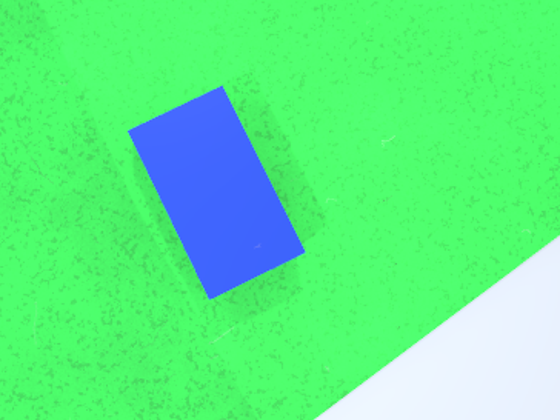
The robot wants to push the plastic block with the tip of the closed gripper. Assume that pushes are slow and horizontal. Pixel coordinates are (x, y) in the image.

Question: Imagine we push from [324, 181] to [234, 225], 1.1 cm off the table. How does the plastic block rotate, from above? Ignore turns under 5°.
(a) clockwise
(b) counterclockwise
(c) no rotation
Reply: a

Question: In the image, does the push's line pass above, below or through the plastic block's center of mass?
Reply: Below it

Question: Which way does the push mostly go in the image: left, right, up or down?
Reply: left
